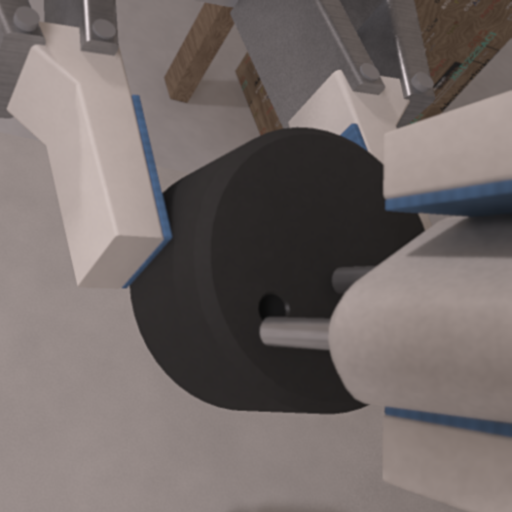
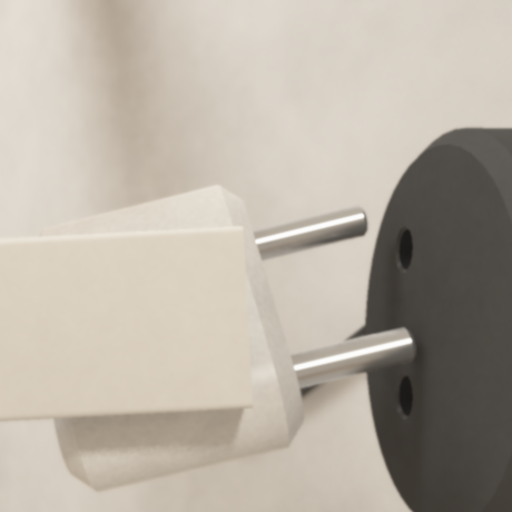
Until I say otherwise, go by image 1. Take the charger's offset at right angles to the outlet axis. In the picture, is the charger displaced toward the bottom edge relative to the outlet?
No

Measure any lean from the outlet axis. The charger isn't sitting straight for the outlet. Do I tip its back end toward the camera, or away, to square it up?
Toward

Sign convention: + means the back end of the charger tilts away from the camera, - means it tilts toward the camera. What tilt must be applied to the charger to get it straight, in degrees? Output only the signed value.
-13

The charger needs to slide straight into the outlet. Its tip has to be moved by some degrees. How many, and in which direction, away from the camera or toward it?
13 degrees, away from the camera.

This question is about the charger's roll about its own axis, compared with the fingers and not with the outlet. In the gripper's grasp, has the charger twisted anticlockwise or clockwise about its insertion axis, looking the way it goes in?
Anticlockwise

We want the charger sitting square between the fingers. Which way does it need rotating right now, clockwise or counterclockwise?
It needs rotating clockwise, by 25°.

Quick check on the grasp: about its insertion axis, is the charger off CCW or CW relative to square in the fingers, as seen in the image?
CCW

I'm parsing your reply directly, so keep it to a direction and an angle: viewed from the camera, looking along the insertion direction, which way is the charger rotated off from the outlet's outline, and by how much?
counterclockwise 27°

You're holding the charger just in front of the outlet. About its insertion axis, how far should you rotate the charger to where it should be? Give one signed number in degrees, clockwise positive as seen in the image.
+27°

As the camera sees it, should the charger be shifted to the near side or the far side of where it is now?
the far side

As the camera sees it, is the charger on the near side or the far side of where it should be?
the near side

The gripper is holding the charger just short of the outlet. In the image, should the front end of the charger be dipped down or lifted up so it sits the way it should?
down

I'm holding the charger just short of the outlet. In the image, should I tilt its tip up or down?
Down
